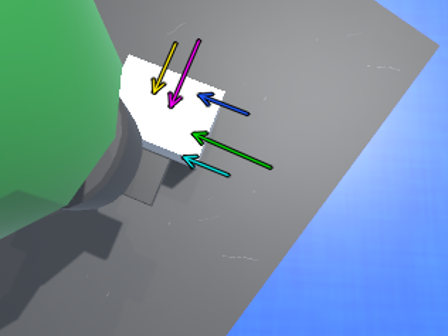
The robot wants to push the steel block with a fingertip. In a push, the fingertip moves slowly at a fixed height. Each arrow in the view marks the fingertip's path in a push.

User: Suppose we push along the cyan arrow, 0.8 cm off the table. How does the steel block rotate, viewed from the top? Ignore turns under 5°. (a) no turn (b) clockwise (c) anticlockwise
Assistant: b
